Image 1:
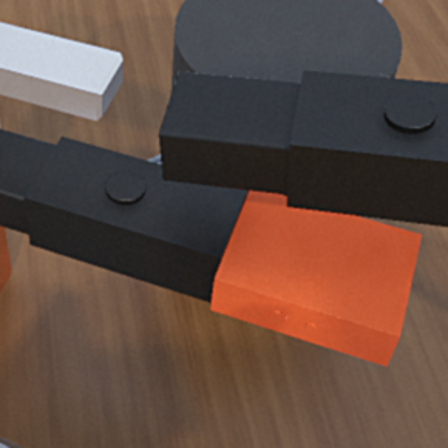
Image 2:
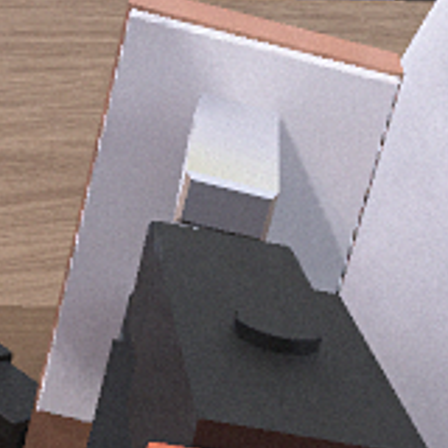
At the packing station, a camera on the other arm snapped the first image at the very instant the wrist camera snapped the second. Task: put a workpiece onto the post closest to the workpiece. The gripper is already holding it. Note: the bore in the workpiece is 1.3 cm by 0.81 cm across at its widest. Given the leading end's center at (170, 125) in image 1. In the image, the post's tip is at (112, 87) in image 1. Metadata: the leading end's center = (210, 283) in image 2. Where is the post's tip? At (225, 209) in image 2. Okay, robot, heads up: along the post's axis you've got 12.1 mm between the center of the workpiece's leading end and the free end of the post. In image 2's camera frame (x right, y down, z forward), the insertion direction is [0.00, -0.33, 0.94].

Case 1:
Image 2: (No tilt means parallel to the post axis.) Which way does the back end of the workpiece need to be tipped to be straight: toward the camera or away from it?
The back end needs to be tipped away from the camera.
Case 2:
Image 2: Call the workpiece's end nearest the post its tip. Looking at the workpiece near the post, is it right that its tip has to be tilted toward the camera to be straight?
Yes
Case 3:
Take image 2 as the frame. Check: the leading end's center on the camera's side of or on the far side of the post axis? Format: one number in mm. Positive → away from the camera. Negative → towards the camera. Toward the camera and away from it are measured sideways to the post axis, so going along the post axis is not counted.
5.6
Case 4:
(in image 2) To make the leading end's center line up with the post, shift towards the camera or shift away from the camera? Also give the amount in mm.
Towards, 5.6 mm
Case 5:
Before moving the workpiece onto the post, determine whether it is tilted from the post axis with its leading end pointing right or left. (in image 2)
Left
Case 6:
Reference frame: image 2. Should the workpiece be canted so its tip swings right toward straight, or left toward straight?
Right
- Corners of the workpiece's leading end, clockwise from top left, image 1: (178, 69), (182, 118), (162, 182), (157, 133)
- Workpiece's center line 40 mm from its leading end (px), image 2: (251, 405)
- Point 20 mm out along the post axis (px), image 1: (211, 114)
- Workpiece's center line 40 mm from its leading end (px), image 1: (384, 148)
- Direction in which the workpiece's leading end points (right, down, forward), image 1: [-0.96, -0.12, 0.25]
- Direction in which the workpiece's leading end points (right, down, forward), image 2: [-0.14, -0.26, 0.95]
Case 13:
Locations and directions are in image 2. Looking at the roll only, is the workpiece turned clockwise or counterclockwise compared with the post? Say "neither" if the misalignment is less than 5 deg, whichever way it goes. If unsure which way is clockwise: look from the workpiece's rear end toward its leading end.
neither
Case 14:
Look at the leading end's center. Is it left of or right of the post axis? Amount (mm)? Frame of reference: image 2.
Left, 0.9 mm
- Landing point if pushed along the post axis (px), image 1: (112, 109)
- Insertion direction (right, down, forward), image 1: [-0.93, -0.27, 0.25]
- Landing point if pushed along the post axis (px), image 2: (214, 249)
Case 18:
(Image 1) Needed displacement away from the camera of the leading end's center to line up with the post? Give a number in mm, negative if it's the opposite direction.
-4.0
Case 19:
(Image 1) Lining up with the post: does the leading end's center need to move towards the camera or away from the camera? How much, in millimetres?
Towards, 4.0 mm
